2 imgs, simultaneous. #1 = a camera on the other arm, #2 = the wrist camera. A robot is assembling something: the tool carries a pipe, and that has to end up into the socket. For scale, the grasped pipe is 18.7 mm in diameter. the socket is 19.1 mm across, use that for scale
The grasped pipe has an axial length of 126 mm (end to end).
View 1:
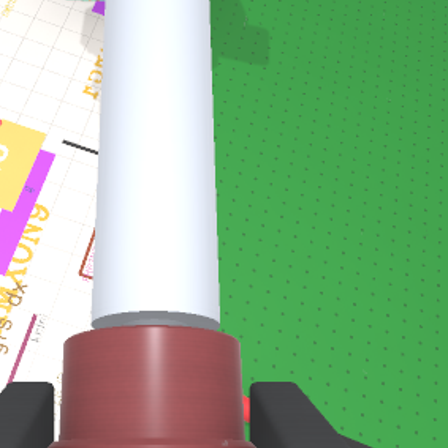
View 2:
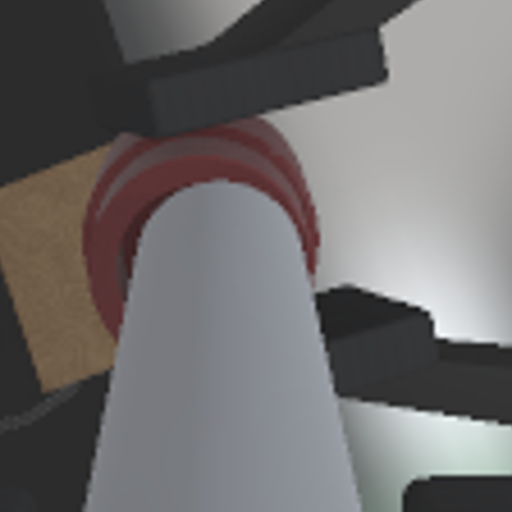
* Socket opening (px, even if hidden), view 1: [151, 343]
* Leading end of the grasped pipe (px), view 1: [155, 326]
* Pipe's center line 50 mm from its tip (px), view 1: [157, 44]
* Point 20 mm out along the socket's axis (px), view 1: [151, 217]
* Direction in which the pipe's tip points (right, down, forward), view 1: [-0.01, 0.92, -0.38]
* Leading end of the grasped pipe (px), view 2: [219, 263]
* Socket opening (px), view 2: [200, 267]
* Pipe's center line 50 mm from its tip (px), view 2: [221, 391]
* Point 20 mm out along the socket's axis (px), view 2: [201, 312]
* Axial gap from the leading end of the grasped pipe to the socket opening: 2.0 mm
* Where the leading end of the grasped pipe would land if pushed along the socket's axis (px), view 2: [219, 260]
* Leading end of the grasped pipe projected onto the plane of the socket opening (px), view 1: [155, 340]

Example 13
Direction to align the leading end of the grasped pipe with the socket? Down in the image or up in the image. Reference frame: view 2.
Down

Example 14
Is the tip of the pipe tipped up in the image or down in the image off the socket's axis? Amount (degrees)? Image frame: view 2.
0°
